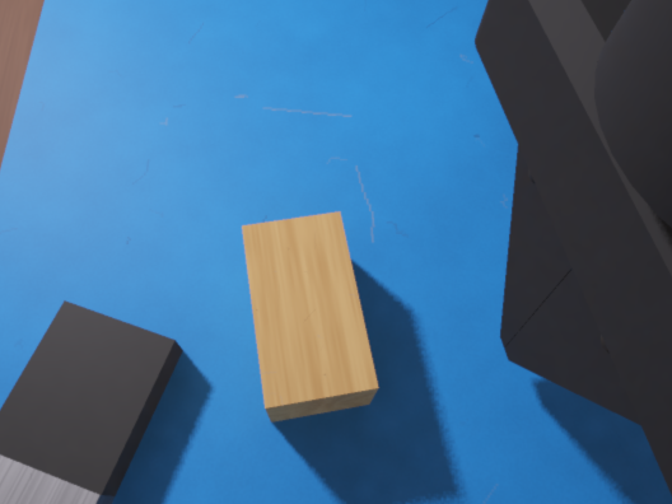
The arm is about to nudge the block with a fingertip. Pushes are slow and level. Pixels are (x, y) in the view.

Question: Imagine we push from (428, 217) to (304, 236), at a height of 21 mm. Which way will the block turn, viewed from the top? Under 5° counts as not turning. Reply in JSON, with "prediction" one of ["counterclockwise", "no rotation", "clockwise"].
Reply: {"prediction": "counterclockwise"}
